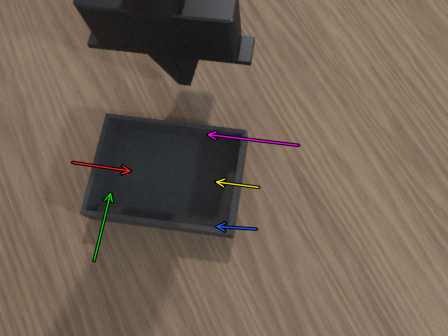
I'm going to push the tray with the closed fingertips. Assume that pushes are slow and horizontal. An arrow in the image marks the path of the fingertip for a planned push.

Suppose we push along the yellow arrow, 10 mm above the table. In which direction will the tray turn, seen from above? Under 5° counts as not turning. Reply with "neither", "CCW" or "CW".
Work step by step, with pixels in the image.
The push goes from [258, 187] to [216, 182].
In the image, it goes mostly left.
The center of mass is at [170, 176].
The push's line passes through the center of mass.
Pushing left, through the center of mass, slides it with almost no turn.
Answer: neither
